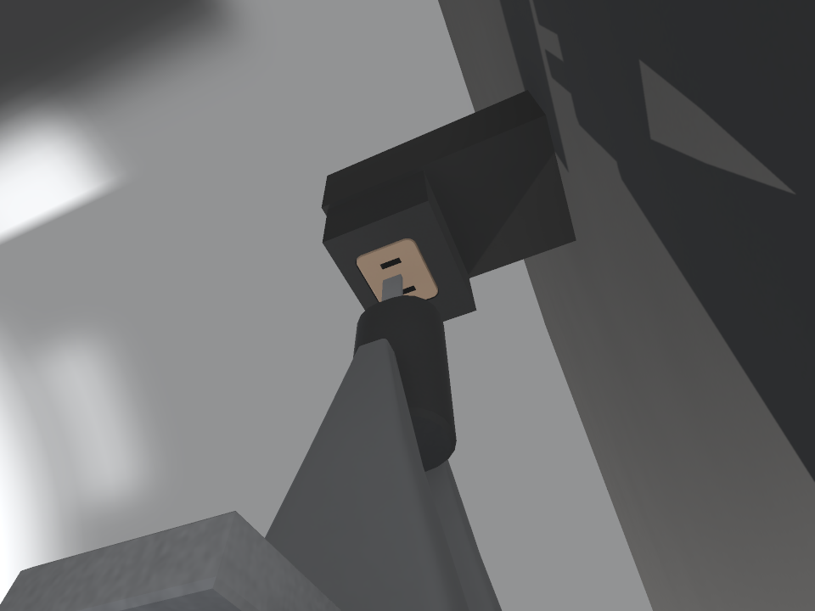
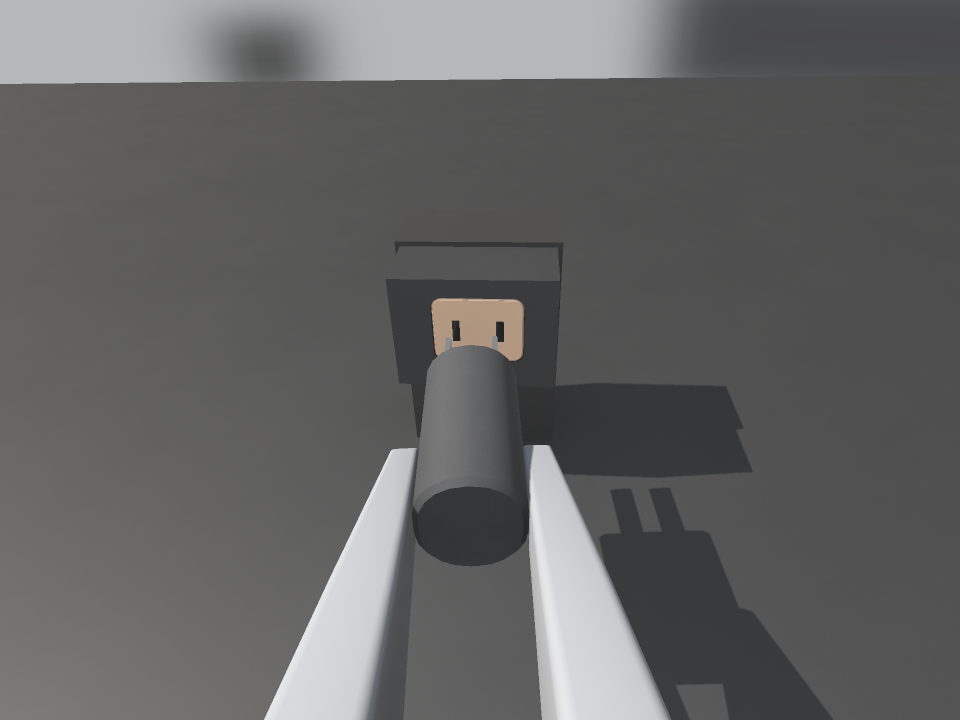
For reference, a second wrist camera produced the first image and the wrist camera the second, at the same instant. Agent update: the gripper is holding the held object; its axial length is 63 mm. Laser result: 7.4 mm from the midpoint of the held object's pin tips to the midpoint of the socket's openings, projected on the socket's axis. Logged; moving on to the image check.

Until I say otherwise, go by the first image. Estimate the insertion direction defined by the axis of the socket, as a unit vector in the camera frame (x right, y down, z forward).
[-0.04, -0.64, 0.77]
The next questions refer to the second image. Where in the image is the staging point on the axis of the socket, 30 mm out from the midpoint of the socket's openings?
(468, 396)
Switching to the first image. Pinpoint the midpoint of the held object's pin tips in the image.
(400, 293)
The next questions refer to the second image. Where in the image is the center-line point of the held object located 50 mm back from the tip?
(471, 477)
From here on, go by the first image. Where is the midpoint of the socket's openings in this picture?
(398, 277)
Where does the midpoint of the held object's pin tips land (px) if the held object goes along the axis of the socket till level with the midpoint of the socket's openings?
(399, 279)
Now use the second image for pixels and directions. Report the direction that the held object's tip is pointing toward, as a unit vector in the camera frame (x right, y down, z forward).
[-0.01, -0.57, 0.82]
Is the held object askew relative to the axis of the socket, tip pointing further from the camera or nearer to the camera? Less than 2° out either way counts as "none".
none
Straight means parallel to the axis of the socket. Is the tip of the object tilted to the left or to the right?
The tip is tilted to the left.
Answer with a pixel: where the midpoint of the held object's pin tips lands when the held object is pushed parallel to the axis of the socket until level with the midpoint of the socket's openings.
(474, 331)
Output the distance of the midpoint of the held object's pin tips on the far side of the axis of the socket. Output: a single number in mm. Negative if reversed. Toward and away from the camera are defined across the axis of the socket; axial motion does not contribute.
0
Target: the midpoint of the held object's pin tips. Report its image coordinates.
(471, 345)
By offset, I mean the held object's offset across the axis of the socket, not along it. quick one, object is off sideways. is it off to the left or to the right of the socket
to the left
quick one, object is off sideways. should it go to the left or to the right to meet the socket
to the right
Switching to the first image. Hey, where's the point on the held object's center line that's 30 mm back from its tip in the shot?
(400, 352)
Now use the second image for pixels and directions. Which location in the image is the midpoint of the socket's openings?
(477, 331)
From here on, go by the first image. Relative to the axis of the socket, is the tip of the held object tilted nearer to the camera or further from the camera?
Further
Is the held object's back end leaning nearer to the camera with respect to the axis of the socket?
Yes
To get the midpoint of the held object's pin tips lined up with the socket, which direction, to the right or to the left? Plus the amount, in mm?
0 mm
